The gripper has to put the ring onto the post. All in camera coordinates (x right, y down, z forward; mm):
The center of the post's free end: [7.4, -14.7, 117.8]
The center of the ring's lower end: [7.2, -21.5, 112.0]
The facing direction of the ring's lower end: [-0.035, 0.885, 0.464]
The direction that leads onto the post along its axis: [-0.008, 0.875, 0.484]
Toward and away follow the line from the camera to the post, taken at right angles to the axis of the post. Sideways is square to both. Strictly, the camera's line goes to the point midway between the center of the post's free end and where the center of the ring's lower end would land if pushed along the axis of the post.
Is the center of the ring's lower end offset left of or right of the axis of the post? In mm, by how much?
Left, 0.2 mm
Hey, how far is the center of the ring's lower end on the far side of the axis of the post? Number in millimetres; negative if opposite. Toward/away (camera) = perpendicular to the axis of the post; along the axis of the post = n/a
-1.7
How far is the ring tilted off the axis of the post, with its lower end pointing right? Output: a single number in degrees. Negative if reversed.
-1
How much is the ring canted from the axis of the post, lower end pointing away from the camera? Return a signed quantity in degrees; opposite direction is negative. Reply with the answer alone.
-1
